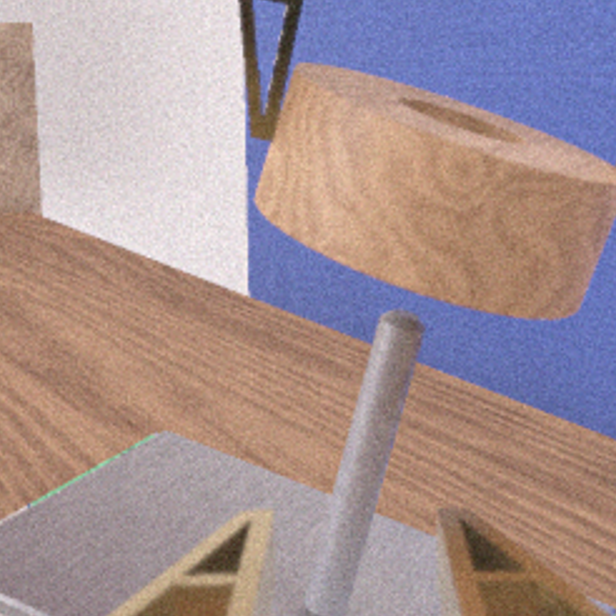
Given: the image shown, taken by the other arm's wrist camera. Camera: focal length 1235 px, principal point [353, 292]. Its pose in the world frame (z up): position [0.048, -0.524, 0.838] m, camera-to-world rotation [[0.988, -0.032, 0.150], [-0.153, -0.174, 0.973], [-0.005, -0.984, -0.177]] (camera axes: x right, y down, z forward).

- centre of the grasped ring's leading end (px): [417, 248]
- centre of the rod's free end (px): [405, 313]
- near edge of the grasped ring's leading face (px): [405, 290]
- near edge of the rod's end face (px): [404, 317]
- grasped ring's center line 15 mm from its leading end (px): [452, 149]
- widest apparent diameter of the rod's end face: 28 px
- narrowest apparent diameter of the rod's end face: 7 px
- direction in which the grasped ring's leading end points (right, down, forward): [-0.31, 0.91, 0.27]
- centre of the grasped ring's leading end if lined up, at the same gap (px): [422, 250]
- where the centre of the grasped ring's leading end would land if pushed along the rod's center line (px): [399, 312]
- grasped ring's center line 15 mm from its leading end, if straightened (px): [445, 147]

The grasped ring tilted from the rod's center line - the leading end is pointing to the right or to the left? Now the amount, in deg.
left, 4.0°

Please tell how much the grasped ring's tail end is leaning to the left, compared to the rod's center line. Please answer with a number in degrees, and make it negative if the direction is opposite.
-4.0

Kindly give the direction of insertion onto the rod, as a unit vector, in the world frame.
[-0.23, 0.13, -0.96]

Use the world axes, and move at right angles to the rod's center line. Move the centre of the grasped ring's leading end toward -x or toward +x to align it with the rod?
+x

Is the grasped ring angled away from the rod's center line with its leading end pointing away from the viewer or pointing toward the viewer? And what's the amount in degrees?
away, 0.4°

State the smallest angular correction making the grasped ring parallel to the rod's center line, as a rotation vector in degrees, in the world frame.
[-1, -4, 0]
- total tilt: 4.0°
